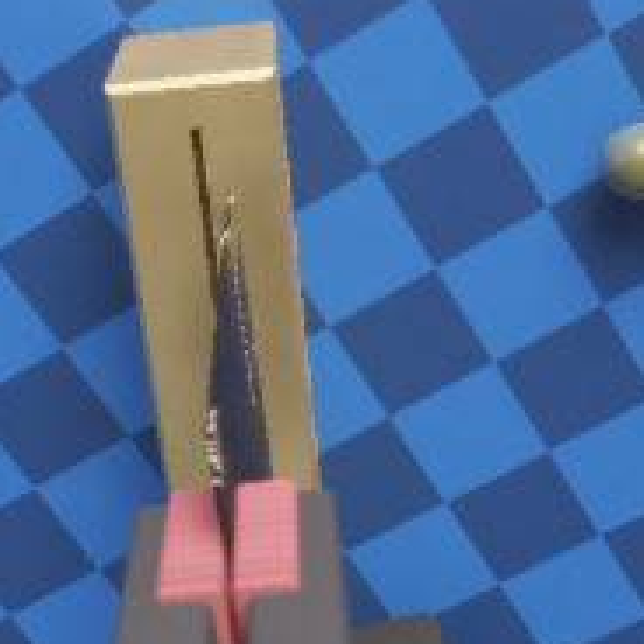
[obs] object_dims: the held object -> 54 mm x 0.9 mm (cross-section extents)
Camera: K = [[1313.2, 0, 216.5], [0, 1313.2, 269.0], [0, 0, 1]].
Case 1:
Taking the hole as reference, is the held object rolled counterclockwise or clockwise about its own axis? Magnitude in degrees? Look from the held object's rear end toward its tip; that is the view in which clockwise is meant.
1 degree counterclockwise
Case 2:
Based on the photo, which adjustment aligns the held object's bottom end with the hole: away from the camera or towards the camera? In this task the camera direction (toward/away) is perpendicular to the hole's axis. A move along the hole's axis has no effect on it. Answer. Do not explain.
Towards
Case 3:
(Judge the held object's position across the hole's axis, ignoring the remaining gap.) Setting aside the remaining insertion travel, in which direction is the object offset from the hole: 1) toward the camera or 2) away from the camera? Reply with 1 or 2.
2
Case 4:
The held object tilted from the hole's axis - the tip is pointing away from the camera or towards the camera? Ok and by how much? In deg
2 degrees away
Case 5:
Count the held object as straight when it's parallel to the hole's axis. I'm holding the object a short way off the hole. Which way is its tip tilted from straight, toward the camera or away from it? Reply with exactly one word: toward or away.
away
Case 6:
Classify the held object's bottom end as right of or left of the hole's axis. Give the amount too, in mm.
6.9 mm right
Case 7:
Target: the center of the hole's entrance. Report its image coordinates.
(214, 279)
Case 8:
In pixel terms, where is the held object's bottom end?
(251, 337)
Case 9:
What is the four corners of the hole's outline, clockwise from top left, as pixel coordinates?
(191, 134), (200, 133), (236, 412), (227, 413)
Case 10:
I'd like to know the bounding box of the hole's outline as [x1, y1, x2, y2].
[191, 133, 236, 413]
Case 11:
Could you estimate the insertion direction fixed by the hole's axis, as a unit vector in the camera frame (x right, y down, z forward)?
[0.03, -0.39, 0.92]
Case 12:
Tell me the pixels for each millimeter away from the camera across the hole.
5.3
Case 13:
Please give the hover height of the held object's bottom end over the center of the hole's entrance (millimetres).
4.2
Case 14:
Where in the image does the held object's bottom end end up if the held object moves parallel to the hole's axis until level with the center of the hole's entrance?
(251, 327)
